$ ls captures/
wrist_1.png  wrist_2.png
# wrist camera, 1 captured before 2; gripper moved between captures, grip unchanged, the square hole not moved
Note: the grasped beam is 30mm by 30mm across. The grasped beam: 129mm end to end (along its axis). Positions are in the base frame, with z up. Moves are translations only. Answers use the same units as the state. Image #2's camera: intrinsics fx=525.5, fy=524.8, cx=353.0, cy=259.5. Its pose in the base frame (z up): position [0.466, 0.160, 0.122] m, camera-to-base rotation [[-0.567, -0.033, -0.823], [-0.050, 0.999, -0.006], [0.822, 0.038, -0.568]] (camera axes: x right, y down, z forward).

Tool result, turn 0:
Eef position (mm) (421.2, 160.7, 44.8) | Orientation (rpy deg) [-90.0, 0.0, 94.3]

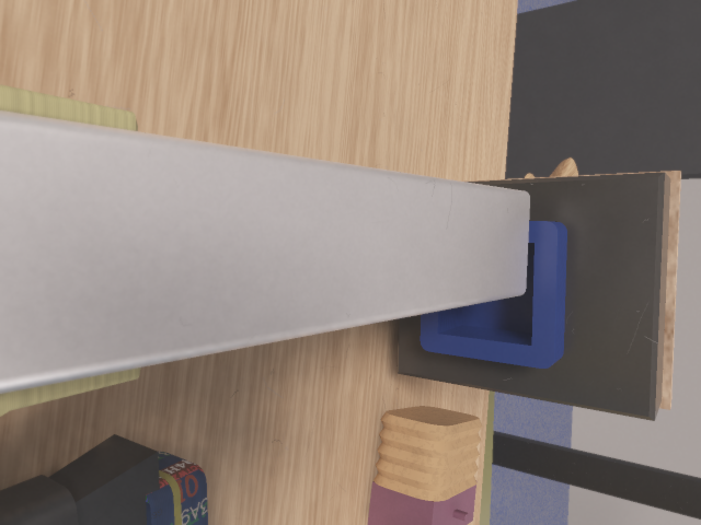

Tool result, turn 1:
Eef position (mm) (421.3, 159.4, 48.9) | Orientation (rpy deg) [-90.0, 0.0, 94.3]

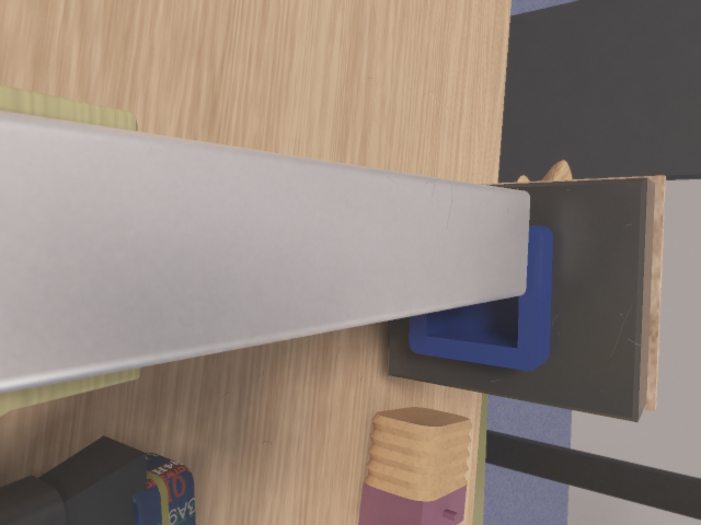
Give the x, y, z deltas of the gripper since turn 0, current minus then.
(0.1, -1.3, 4.1)

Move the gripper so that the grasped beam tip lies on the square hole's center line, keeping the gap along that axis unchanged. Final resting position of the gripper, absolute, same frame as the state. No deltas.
(420.1, 175.9, 44.7)

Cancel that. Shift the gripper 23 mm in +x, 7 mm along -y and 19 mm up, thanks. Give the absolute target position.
(444.3, 152.4, 67.9)
